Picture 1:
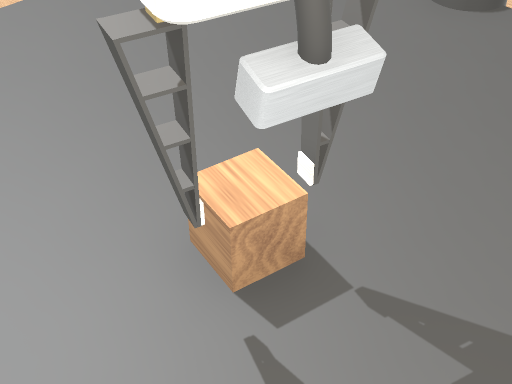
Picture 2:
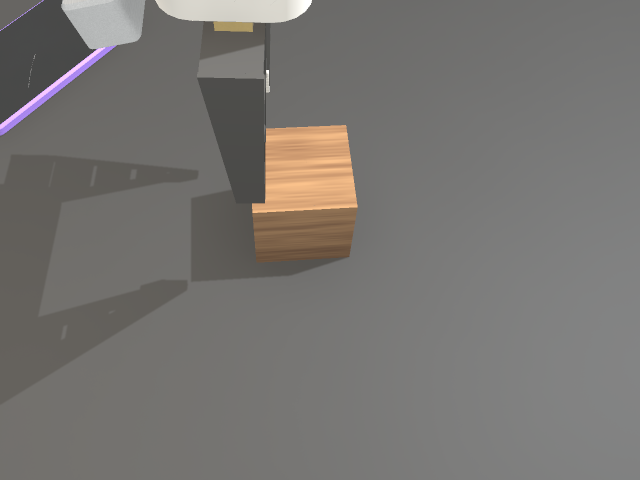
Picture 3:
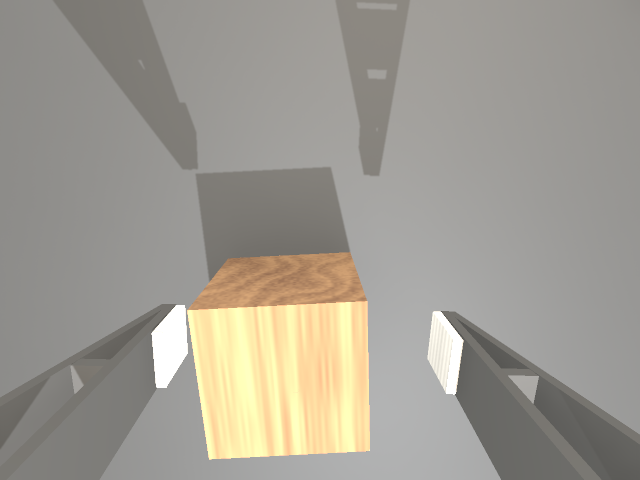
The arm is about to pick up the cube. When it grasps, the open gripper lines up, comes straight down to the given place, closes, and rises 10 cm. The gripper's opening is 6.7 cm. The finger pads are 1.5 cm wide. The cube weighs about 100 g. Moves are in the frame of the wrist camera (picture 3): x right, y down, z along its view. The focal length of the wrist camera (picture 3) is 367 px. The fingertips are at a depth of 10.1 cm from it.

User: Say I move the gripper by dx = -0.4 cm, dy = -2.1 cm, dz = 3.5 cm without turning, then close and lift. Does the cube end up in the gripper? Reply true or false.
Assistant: false

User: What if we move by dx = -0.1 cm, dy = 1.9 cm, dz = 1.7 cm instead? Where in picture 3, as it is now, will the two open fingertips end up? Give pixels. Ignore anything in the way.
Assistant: [203, 375] and [411, 379]

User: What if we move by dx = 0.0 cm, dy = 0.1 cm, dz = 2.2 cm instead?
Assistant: [211, 314] and [409, 320]

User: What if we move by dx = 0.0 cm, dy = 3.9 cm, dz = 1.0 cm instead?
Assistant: [198, 452] and [420, 456]

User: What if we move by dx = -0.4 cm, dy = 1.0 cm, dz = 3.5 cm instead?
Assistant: [211, 332] and [390, 336]
